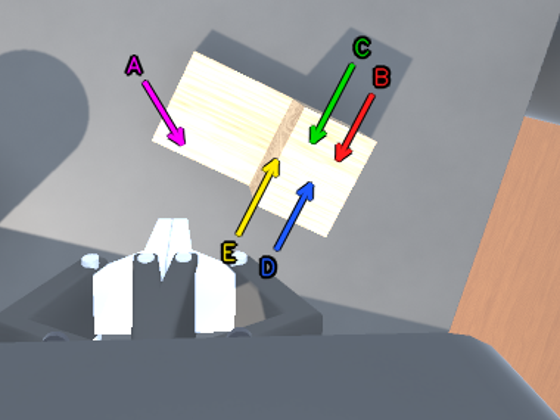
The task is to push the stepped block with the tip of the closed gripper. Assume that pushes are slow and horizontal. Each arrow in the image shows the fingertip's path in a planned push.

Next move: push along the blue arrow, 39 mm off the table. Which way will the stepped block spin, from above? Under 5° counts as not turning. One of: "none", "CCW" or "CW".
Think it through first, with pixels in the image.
The push goes from (277, 248) to (310, 185).
In the image, it goes mostly up.
The center of mass is at (278, 147). Projected to the push's height, it's at (285, 157).
The push's line passes right of the center of mass.
Pushing up, right of the center of mass, turns it counterclockwise.
Answer: CCW
